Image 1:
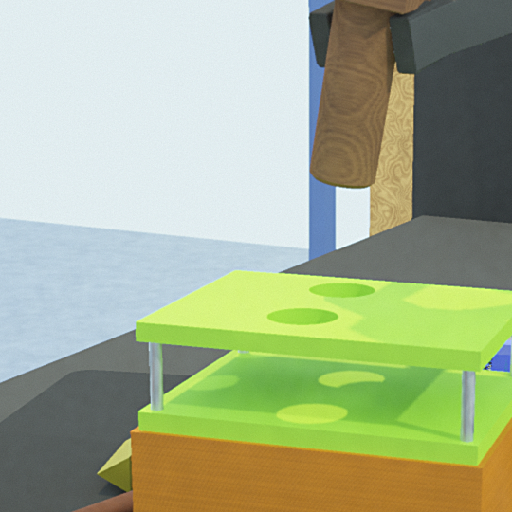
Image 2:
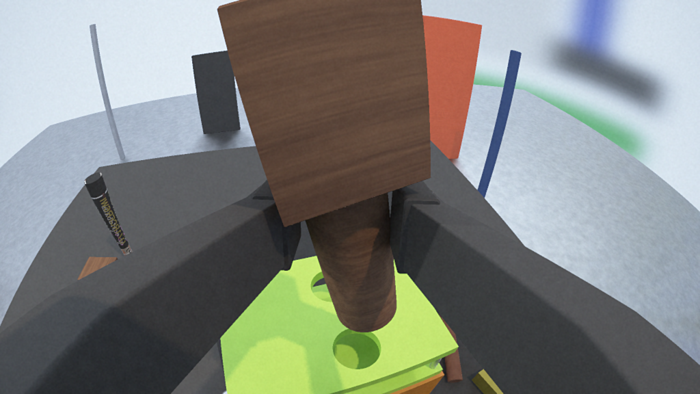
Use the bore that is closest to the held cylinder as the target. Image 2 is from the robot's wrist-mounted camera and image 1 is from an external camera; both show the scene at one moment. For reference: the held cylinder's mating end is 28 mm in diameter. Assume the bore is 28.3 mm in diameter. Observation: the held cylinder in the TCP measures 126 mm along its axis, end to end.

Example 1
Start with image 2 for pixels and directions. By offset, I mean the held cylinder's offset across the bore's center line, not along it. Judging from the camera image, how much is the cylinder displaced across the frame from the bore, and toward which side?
3 mm toward the right
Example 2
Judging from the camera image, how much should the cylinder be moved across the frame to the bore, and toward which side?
3 mm toward the left
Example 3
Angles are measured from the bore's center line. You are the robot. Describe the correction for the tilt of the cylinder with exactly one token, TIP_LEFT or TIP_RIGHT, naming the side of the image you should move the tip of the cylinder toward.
TIP_LEFT
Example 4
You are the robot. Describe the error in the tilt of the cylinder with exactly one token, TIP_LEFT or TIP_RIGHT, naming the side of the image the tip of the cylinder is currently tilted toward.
TIP_RIGHT
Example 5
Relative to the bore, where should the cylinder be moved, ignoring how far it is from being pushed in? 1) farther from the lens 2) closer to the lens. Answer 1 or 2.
1
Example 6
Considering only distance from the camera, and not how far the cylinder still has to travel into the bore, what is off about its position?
It is too close to the camera
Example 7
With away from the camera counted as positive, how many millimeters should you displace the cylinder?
2 mm
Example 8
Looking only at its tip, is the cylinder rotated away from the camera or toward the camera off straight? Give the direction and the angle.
Away from the camera, 2°
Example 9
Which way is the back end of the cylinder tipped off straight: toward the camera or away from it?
The back end is tipped toward the camera.
